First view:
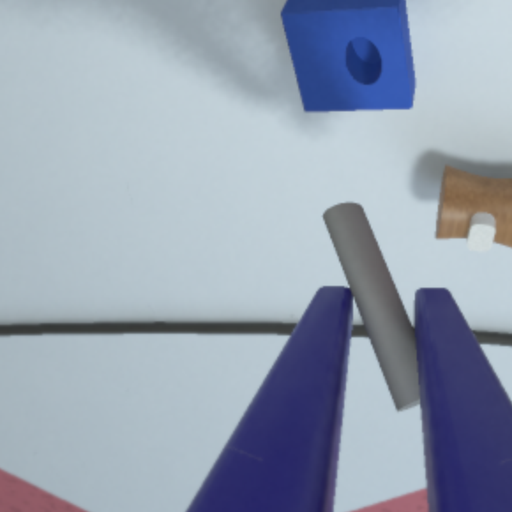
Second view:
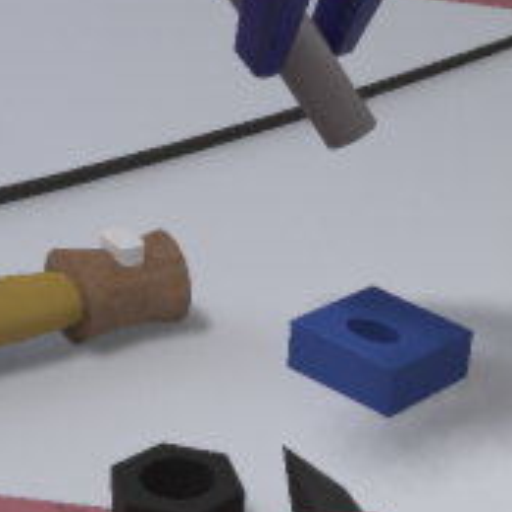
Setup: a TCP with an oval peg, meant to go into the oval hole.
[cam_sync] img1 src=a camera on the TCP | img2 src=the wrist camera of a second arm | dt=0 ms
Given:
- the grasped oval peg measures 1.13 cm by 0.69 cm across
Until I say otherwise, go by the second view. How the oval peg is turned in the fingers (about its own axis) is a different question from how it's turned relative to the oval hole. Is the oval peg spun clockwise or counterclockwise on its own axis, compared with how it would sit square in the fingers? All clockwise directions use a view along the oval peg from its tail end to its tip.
counterclockwise
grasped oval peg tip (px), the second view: (352, 135)
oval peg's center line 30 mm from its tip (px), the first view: (408, 376)
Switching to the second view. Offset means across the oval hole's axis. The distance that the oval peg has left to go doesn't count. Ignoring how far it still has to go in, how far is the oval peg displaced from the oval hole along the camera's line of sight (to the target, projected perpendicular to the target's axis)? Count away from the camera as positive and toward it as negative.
+5.7 mm
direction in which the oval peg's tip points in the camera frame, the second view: [0.50, 0.66, 0.55]
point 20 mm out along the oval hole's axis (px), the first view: (348, 118)
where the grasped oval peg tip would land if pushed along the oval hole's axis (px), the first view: (369, 97)
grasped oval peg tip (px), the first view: (343, 212)
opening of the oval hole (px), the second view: (373, 329)
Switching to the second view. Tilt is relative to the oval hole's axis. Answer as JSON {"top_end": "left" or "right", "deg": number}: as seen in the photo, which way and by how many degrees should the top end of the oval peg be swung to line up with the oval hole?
{"top_end": "right", "deg": 37}
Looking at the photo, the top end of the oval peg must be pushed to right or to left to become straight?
right
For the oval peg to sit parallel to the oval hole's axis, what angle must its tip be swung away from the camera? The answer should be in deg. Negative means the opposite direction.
-5
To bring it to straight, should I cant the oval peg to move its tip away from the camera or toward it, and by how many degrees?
Tip toward the camera, 5°
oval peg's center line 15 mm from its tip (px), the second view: (307, 66)
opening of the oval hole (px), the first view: (363, 61)
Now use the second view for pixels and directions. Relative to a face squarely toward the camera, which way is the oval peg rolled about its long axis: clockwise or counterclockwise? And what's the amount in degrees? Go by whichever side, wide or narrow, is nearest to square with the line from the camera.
clockwise, 33°
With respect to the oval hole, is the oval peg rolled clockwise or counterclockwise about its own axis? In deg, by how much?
counterclockwise, 19°
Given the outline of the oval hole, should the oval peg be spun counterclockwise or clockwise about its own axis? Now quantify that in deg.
clockwise, 19°
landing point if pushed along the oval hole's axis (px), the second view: (336, 312)
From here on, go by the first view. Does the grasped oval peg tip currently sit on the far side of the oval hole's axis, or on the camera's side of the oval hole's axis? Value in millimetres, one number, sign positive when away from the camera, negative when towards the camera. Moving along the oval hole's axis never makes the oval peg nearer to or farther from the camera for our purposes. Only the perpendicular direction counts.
+8.9
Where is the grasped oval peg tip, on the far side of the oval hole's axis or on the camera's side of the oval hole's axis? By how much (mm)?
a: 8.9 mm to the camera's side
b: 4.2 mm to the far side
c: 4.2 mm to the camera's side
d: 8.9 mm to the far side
d
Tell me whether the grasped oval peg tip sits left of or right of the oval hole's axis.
right
